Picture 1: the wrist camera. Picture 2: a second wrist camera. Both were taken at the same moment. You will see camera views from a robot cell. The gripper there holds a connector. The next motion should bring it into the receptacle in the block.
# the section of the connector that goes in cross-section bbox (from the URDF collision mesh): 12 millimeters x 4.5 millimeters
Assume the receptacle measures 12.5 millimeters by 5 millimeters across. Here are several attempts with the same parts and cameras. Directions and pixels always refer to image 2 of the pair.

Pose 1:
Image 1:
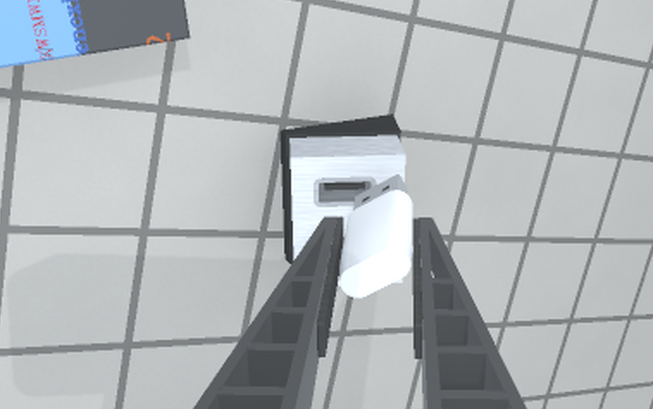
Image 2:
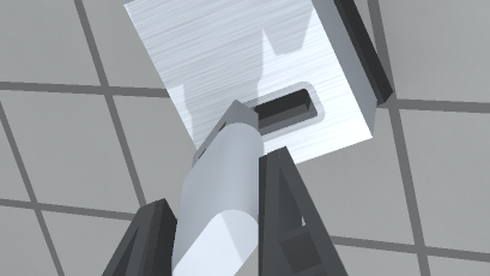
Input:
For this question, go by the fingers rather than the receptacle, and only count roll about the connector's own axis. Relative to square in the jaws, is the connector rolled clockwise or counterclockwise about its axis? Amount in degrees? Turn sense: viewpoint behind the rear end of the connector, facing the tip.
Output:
30° counterclockwise
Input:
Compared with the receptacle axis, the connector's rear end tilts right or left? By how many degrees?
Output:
6° right
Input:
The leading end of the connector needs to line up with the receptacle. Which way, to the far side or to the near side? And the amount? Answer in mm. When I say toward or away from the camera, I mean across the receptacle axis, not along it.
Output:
6 mm to the near side
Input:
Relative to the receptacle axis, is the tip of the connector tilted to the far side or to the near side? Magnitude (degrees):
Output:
6° to the far side
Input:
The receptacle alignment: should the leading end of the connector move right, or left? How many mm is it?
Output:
6 mm right
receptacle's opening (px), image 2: (275, 114)
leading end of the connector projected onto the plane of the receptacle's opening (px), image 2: (226, 132)
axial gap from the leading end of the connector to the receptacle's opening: 1 mm

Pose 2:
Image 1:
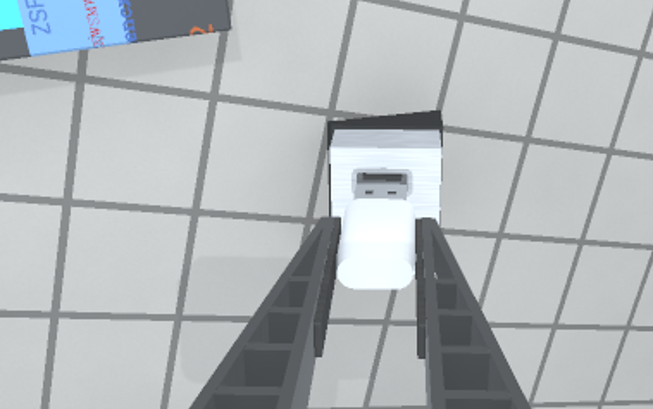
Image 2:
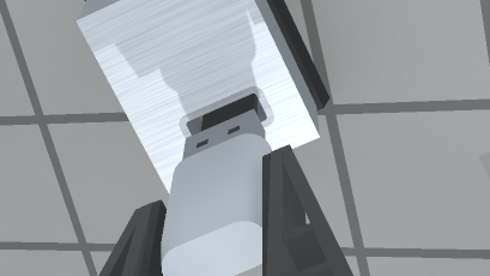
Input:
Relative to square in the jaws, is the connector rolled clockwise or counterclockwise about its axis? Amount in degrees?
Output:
0°
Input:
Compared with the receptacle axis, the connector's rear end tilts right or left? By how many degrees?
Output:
0°
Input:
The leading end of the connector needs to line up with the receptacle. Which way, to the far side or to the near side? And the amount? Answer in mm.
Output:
0 mm
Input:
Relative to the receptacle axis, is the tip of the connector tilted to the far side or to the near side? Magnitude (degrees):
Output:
0°
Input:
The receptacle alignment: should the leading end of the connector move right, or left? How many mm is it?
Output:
0 mm
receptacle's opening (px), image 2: (226, 120)
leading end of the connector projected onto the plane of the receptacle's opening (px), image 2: (226, 120)
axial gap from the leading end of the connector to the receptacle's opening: 6 mm
